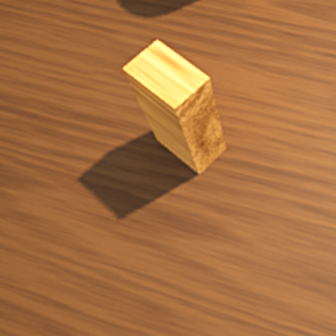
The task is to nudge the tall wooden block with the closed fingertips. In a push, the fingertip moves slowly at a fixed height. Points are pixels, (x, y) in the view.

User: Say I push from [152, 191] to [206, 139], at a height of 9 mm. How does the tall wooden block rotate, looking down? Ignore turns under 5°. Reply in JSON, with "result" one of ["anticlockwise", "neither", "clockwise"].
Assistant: {"result": "anticlockwise"}
